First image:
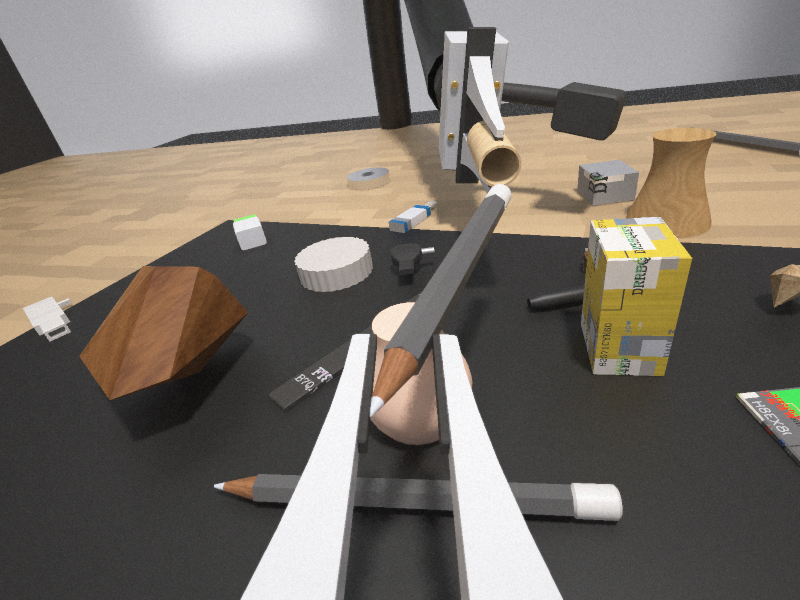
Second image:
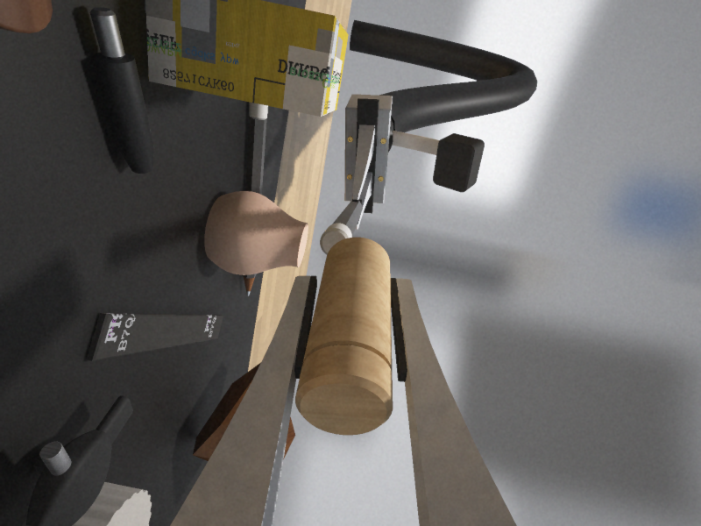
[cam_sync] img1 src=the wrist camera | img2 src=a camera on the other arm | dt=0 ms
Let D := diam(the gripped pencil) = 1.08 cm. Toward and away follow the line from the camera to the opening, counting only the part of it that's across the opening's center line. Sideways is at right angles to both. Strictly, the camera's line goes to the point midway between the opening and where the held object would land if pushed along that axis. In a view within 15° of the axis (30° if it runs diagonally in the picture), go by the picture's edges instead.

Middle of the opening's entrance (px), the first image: [500, 166]
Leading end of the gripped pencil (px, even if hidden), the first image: [500, 194]
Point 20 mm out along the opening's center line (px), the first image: [507, 180]
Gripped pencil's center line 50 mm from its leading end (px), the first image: [475, 237]
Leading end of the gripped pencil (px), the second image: [334, 243]
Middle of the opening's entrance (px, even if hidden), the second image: [357, 264]
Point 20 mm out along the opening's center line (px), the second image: [360, 233]
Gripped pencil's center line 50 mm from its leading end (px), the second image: [345, 223]
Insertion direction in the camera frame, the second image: [-0.07, 0.58, -0.82]
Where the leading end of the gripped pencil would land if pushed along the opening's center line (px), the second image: [330, 265]
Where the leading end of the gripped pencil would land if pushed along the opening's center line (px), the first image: [495, 184]

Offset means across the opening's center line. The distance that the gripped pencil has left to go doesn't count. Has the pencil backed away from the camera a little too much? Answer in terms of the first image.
Yes

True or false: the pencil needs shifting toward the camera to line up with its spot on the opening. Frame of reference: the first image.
True

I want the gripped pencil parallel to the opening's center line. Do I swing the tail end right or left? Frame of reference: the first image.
Right

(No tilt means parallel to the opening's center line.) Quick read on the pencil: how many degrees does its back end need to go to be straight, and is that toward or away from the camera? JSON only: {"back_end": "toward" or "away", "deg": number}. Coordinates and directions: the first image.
{"back_end": "away", "deg": 12}

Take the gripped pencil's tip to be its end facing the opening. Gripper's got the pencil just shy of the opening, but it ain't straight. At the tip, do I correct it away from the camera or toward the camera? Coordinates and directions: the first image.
Toward
